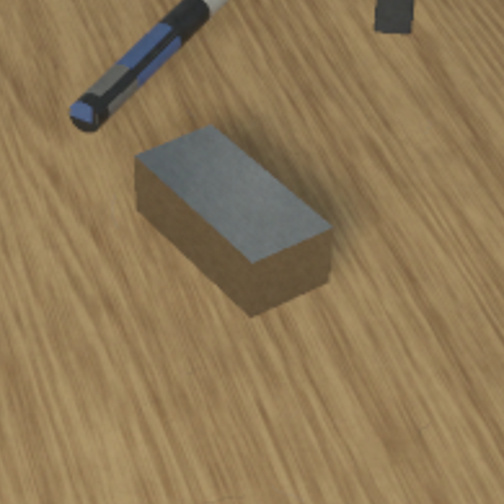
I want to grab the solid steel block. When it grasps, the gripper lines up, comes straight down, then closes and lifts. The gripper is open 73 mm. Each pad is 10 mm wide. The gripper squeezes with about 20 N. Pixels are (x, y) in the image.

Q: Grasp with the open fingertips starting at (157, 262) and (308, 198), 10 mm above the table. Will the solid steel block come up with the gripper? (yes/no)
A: yes
